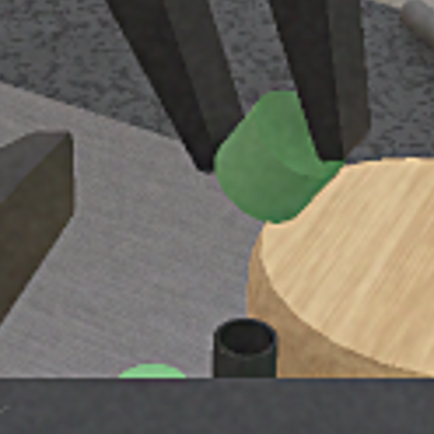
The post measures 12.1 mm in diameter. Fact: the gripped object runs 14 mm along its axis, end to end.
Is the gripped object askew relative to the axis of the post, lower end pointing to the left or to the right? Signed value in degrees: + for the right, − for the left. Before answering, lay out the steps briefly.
Lower end at (259, 180)
10 mm back along its center line: (289, 147)
If it were straight, that would be at (263, 130)
The difference has a component of 26.8 px to the right
At about 5.97 px/mm, that's 26.8 / 5.97 = 4.5 mm
Its top leans asin(4.5 / 10) = 27° that way, so its lower end points to the left
So: -27

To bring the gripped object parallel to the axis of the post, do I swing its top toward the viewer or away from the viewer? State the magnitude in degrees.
away, 17 degrees

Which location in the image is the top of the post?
(246, 337)

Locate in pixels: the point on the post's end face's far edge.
(247, 316)

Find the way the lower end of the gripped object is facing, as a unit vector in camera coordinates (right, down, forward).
[-0.52, 0.57, 0.64]

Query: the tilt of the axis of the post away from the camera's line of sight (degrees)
51 degrees

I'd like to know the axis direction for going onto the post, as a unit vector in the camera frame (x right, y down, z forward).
[-0.08, 0.85, 0.52]

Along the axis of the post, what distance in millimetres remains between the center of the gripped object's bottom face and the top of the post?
33.5 mm

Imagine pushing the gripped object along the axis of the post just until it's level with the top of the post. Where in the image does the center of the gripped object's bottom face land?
(249, 333)
